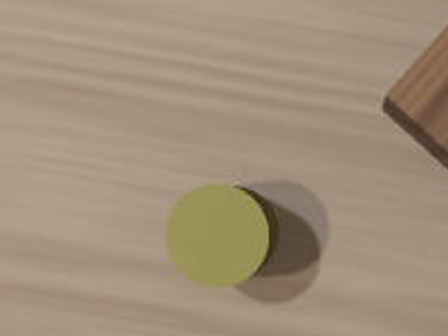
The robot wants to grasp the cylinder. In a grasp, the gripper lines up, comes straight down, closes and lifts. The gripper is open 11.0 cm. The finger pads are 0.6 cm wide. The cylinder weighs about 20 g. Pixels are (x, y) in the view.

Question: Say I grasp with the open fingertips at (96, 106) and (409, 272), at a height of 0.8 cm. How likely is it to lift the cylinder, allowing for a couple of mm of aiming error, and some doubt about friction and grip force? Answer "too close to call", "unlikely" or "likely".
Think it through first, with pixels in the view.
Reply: Way in: clear.
The fingers overlap it by 2.5 cm from their tips.
They meet a corner or a slope.
That's too steep for friction to hold.
Answer: unlikely
